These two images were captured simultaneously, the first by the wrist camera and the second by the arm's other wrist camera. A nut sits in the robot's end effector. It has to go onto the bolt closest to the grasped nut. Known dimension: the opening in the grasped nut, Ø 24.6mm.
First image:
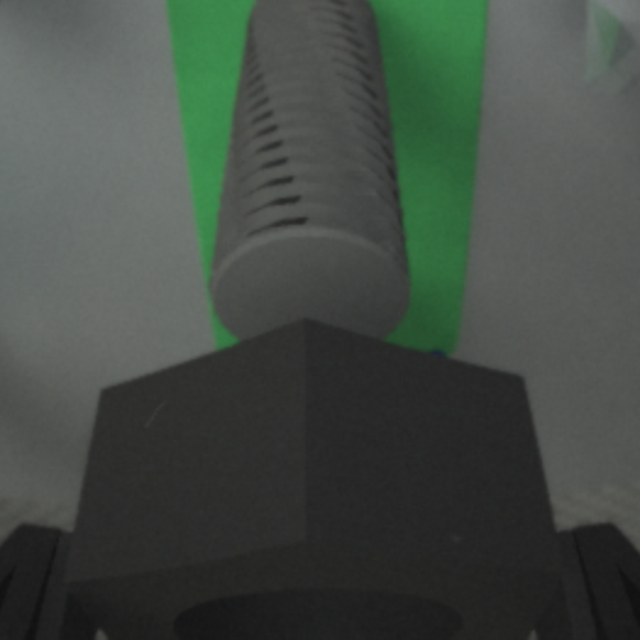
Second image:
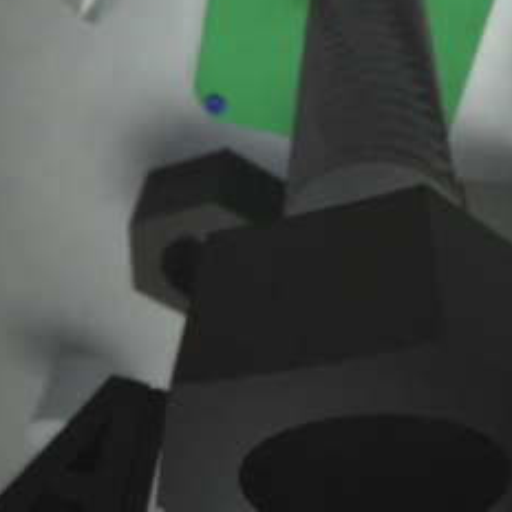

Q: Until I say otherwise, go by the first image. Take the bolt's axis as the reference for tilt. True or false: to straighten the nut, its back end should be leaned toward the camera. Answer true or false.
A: true

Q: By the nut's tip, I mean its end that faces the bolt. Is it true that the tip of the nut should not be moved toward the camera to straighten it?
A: Yes

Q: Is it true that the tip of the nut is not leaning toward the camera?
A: No

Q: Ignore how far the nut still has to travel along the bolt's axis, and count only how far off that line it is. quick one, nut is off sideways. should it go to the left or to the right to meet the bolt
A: to the left

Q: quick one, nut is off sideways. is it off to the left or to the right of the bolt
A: to the right

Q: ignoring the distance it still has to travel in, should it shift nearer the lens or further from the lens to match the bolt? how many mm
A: nearer the lens, 1.1 mm
